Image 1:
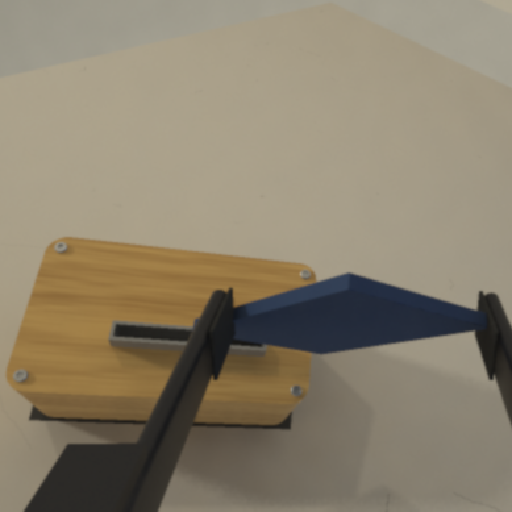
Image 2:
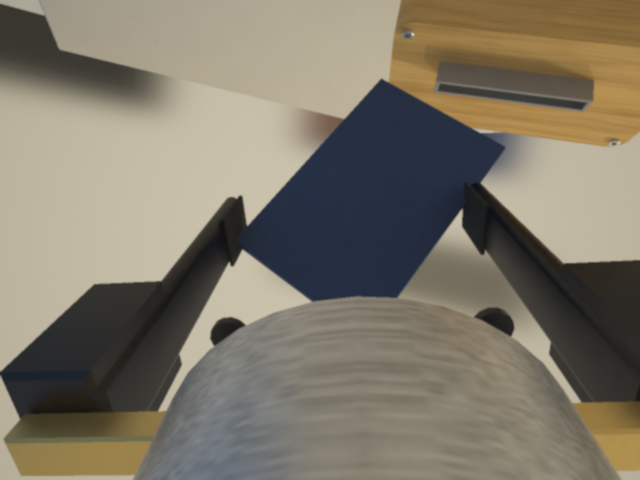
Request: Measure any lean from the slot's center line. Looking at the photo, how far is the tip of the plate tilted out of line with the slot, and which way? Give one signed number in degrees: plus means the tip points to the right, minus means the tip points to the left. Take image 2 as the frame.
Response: 23.6°
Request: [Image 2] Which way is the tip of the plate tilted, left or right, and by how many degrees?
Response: Right, 23.6 degrees
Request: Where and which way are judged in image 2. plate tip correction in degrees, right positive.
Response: -23.6
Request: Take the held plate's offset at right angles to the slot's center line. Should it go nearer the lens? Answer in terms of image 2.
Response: No
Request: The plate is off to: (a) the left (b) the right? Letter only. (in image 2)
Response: a
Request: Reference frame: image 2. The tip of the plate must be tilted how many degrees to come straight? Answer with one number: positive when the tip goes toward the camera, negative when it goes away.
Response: +10.9°
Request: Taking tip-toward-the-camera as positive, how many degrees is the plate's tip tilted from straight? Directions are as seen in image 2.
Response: -10.9 degrees
